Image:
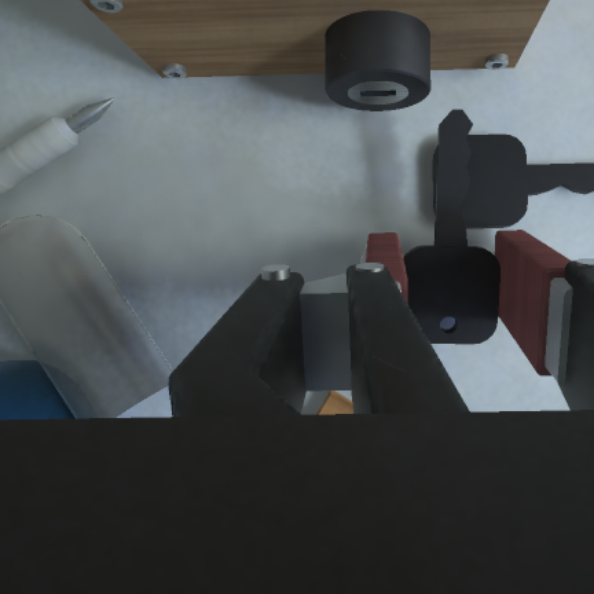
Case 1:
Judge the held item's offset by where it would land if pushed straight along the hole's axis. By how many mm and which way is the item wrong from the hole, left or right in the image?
17.0 mm right
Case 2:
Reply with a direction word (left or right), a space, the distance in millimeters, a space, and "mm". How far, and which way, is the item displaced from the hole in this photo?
right 17.0 mm
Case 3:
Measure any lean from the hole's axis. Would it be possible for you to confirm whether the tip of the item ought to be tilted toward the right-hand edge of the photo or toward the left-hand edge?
It ought to be tilted toward the left-hand edge.
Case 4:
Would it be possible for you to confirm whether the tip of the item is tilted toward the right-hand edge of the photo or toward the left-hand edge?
It is tilted toward the right-hand edge.
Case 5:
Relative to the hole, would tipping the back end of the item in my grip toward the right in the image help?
Yes
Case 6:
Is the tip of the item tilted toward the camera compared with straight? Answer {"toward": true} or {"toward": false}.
{"toward": true}
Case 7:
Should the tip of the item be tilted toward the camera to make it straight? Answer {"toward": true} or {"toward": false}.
{"toward": false}
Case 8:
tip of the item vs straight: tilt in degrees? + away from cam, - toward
-11.8°
